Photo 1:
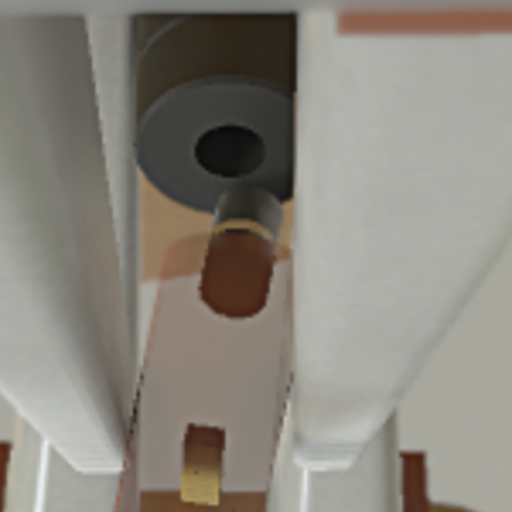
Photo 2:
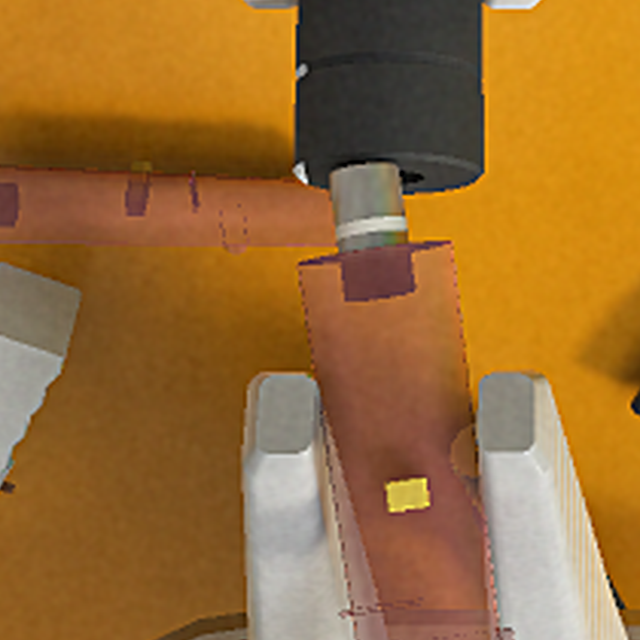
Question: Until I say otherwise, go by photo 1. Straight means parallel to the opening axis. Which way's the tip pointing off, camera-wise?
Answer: Away from the camera.
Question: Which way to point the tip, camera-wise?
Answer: Toward the camera.
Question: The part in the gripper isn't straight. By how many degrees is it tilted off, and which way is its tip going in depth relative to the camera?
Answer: 3°, tip away from the camera
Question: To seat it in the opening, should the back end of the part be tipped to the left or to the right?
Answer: right
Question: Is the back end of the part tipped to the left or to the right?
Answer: left
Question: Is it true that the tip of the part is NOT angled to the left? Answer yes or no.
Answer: yes
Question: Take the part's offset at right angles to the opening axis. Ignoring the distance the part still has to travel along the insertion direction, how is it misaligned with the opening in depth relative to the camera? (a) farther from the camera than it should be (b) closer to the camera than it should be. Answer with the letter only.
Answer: a
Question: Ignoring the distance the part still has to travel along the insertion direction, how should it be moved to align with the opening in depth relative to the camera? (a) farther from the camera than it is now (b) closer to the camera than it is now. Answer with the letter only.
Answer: b
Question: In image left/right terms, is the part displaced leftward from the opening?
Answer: No
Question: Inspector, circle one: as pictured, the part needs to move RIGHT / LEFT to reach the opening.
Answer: Left
